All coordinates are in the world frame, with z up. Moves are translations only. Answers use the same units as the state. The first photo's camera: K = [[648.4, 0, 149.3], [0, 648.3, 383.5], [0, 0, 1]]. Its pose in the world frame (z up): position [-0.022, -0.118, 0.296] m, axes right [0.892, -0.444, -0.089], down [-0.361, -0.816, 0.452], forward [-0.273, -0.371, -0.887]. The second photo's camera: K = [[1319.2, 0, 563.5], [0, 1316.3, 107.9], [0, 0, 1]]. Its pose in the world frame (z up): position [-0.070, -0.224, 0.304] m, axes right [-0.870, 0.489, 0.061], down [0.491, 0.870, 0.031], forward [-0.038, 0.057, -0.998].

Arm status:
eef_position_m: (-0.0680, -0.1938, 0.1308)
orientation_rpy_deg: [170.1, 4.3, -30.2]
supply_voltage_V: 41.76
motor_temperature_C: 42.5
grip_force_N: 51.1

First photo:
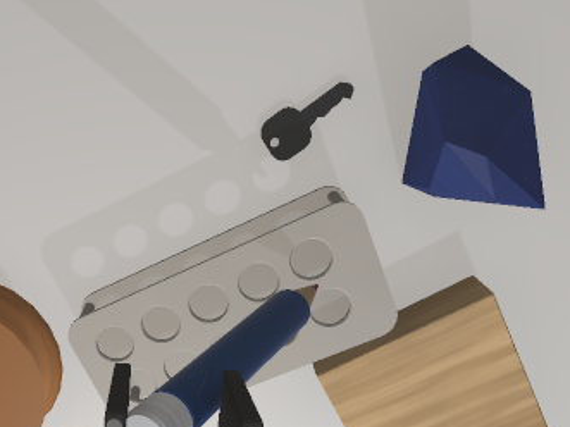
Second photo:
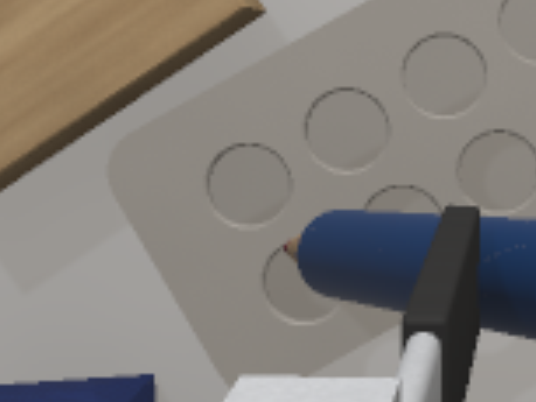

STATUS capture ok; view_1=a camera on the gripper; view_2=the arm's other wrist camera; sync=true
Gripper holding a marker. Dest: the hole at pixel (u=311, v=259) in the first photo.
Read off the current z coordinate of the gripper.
0.1308 m
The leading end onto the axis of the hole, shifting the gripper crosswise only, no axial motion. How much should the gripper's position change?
(0.0021, 0.0084, 0.0000)
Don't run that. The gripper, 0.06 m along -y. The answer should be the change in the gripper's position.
(0.0000, -0.0600, 0.0000)
